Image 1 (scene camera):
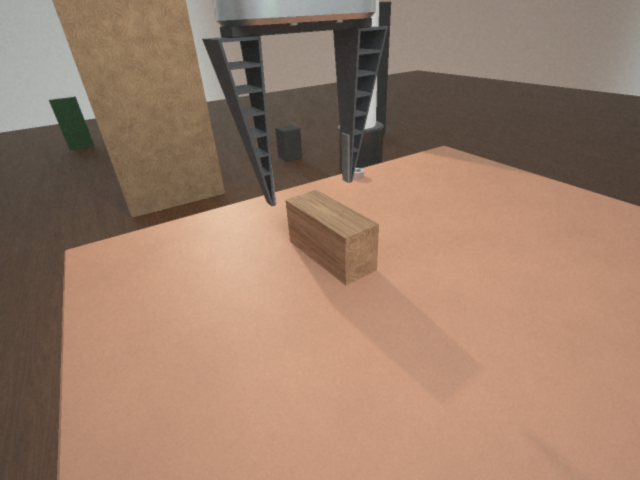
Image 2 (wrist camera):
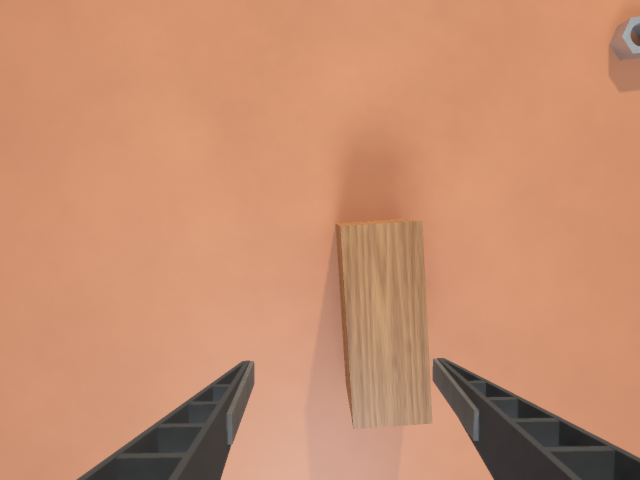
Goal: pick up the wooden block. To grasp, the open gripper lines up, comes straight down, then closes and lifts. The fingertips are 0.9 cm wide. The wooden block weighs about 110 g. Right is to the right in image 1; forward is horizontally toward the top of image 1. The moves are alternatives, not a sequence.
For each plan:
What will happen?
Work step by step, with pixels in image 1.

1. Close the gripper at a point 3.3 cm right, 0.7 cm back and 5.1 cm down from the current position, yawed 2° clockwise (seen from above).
Open fingertips: (317, 257) and (381, 233)
Their height above the table: 2.8 cm
Way in: clear.
The fingers overlap it by 2.2 cm from their tips.
Width at the pads: 3.8 cm
Once gripped, the pads press on it about 5° from head-on.
Weight: about 110 g
Center of mass: (329, 233), 3.3 cm horizontally from the middle of where it's gripped
The pads can hold that.
Answer: It's held firmly, and lifts cleanly.

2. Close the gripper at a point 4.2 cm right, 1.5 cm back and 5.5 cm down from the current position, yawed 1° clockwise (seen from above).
Open fingertips: (327, 266) and (391, 240)
Their height above the table: 2.5 cm
Way in: clear.
The fingers overlap it by 2.6 cm from their tips.
Width at the pads: 3.8 cm
Once gripped, the pads press on it head-on.
Weight: about 110 g
Center of mass: (329, 233), 4.6 cm horizontally from the middle of where it's gripped
The pads can hold that.
Answer: It's held firmly, and lifts cleanly.

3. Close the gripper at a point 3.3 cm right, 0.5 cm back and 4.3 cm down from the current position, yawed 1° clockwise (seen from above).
Open fingertips: (317, 247) and (381, 224)
Their height above the table: 3.7 cm
Way in: clear.
The fingers overlap it by 1.3 cm from their tips.
Width at the pads: 3.8 cm
Once gripped, the pads press on it about 5° from head-on.
Weight: about 110 g
Center of mass: (329, 233), 3.1 cm horizontally from the middle of where it's gripped
The pads can hold that.
Answer: It's held firmly, and lifts cleanly.

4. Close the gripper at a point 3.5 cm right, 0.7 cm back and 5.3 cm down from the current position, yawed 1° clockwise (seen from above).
Open fingertips: (319, 259) and (383, 235)
Their height above the table: 2.6 cm
Way in: clear.
The fingers overlap it by 2.4 cm from their tips.
Width at the pads: 3.8 cm
Once gripped, the pads press on it about 5° from head-on.
Weight: about 110 g
Center of mass: (329, 233), 3.4 cm horizontally from the middle of where it's gripped
The pads can hold that.
Answer: It's held firmly, and lifts cleanly.

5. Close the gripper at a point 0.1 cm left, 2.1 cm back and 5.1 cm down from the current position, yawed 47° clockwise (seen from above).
Open fingertips: (276, 250) and (353, 258)
Their height above the table: 2.9 cm
Way in: a finger hits the wooden block at (354, 234).
Answer: A finger hits the wooden block on the way in.

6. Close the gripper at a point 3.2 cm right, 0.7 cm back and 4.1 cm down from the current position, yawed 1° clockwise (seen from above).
Open fingertips: (315, 247) and (380, 223)
Their height above the table: 3.9 cm
Way in: clear.
The fingers overlap it by 1.2 cm from their tips.
Width at the pads: 3.8 cm
Once gripped, the pads press on it head-on.
Weight: about 110 g
Center of mass: (329, 233), 3.2 cm horizontally from the middle of where it's gripped
The pads can hold that.
Answer: It's held firmly, and lifts cleanly.

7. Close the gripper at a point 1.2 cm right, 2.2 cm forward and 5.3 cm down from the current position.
Open fingertips: (295, 243) and (356, 221)
Their height above the table: 2.6 cm
Way in: clear.
The fingers overlap it by 2.4 cm from their tips.
Width at the pads: 3.7 cm
Once gripped, the pads press on it head-on.
Weight: about 110 g
Center of mass: (329, 233), 0.3 cm horizontally from the middle of where it's gripped
The pads can hold that.
Answer: It's held firmly, and lifts cleanly.
